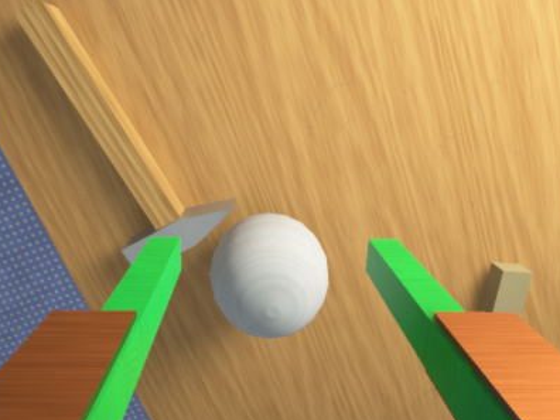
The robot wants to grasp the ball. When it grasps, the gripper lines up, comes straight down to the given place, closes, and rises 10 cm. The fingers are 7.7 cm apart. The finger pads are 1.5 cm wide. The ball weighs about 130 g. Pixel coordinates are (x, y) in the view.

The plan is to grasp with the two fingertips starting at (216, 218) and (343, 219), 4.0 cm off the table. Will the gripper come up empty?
Yes.
